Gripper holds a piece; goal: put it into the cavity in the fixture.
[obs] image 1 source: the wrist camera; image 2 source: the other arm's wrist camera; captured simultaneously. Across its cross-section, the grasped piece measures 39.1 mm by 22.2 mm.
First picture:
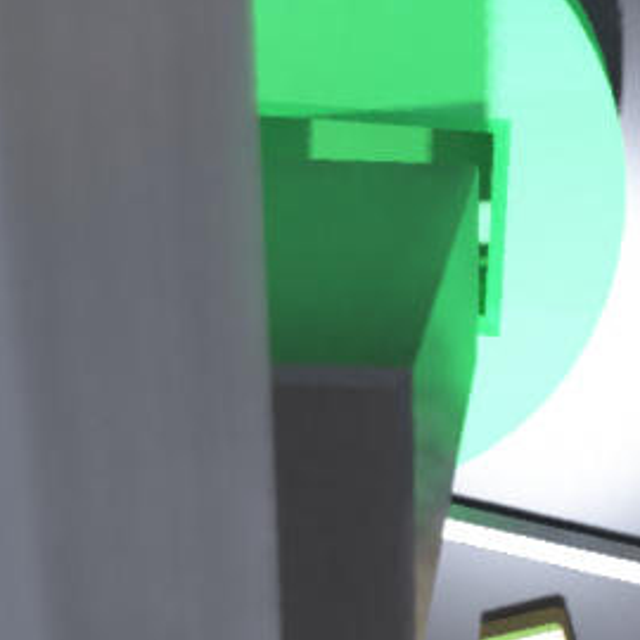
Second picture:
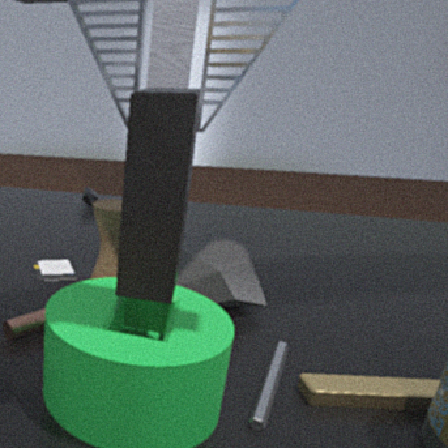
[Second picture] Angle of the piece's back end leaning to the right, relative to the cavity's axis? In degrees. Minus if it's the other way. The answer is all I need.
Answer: 0
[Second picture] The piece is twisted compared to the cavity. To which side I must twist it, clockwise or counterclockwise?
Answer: Clockwise
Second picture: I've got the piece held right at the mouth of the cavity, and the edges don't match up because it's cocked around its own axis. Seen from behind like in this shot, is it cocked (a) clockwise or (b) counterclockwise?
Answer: b
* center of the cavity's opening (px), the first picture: [324, 218]
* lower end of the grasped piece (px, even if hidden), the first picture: [304, 255]
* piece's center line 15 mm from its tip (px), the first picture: [281, 288]
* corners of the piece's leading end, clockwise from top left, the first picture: [131, 160], [470, 171], [469, 346], [143, 337]
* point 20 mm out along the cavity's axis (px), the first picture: [296, 256]
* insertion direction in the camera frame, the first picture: [-0.04, -0.34, 0.94]
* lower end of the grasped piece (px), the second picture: [149, 282]
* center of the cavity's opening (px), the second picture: [143, 312]
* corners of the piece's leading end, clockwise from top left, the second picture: [132, 263], [177, 269], [169, 304], [117, 296]
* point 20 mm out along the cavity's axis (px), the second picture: [147, 269]
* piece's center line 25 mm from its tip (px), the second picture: [155, 226]
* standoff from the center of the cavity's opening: 14.5 mm
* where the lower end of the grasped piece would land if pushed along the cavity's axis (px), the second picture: [146, 312]
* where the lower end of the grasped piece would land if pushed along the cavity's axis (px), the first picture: [324, 228]
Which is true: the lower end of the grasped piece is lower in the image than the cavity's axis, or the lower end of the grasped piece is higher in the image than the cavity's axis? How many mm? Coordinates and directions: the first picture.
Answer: 1.2 mm lower
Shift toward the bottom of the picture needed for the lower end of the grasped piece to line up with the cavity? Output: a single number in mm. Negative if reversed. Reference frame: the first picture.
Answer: -1.2
